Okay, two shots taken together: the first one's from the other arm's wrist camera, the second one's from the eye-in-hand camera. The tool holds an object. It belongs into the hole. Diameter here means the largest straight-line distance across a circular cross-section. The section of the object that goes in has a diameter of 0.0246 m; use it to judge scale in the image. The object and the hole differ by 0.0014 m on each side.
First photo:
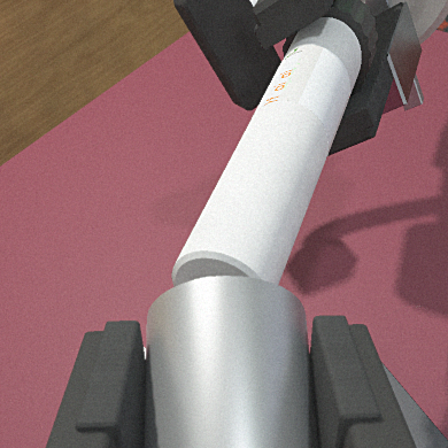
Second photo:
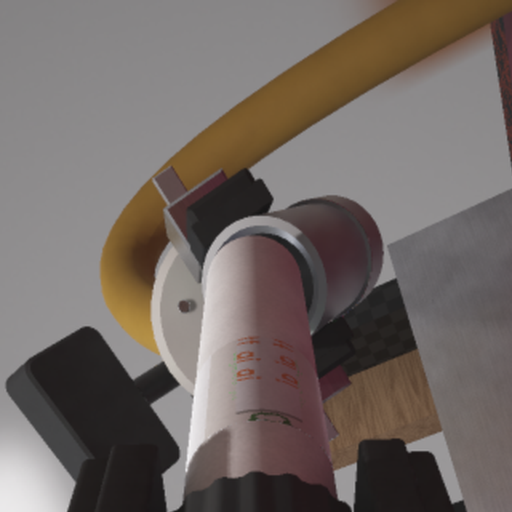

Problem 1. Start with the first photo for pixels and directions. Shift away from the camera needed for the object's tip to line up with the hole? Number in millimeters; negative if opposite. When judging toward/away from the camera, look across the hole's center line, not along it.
-1.8

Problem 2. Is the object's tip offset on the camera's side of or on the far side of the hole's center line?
far side

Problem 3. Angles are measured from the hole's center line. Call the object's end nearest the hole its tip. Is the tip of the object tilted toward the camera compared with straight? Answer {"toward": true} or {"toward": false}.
{"toward": true}

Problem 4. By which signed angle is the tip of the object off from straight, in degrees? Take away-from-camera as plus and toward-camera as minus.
-9°

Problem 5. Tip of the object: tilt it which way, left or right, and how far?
20° to the right

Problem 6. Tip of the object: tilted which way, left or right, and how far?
20° to the left
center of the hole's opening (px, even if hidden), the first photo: (227, 323)
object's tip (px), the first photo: (219, 294)
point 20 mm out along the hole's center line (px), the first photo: (224, 250)
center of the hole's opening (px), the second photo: (263, 288)
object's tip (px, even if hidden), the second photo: (254, 284)
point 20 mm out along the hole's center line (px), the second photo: (238, 300)
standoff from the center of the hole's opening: 8.8 mm
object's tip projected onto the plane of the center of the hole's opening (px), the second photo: (264, 279)
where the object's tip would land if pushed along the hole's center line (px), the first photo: (220, 327)

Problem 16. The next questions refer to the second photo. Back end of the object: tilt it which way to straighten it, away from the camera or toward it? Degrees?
Away from the camera, 13°

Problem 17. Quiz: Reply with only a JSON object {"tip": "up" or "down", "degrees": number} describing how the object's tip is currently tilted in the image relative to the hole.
{"tip": "up", "degrees": 18}

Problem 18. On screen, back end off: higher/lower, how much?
Lower, 18°
